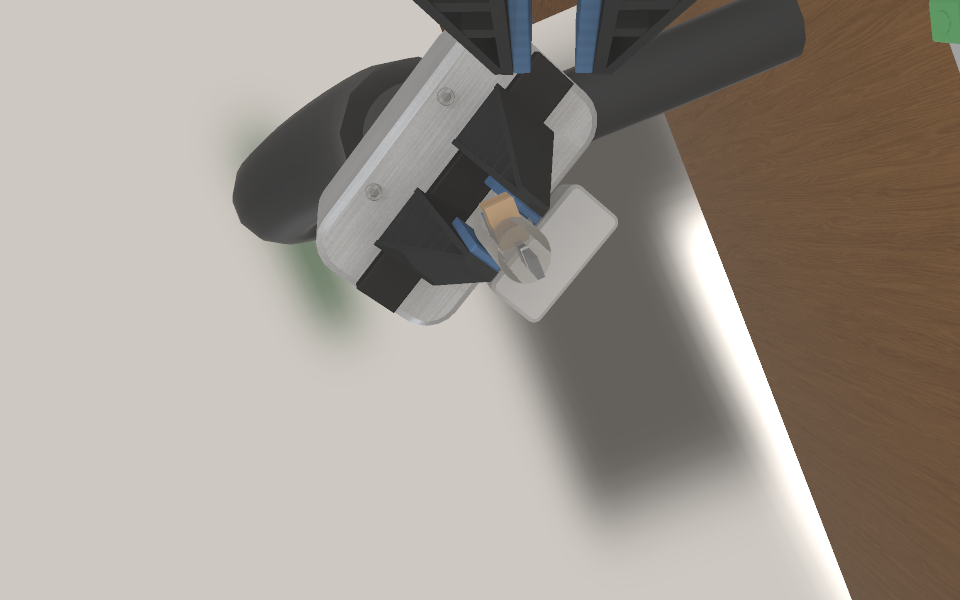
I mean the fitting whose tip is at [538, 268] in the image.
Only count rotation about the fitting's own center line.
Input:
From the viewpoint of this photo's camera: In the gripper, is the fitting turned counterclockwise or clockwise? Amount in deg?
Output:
Clockwise, 28.6 degrees
